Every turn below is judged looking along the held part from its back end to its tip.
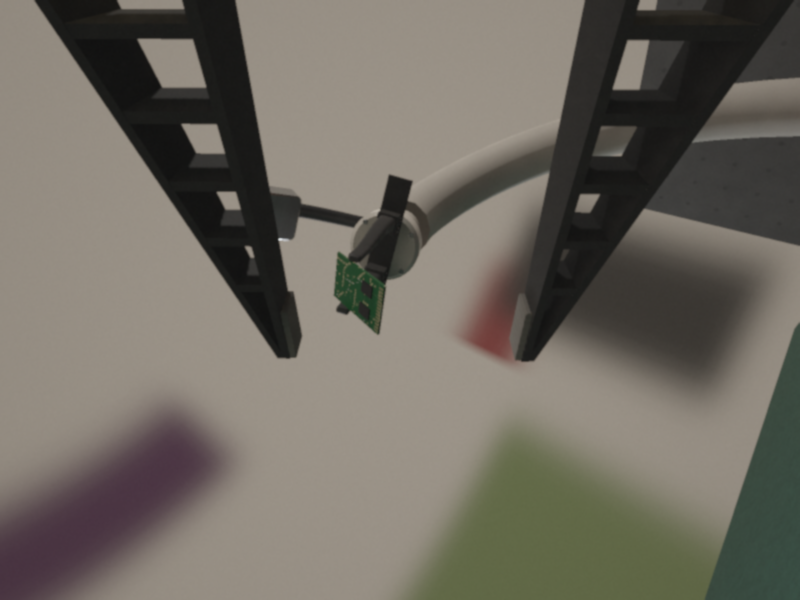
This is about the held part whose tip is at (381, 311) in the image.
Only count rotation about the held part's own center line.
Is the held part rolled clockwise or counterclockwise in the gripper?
Clockwise

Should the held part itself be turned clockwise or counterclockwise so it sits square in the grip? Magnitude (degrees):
9° counterclockwise
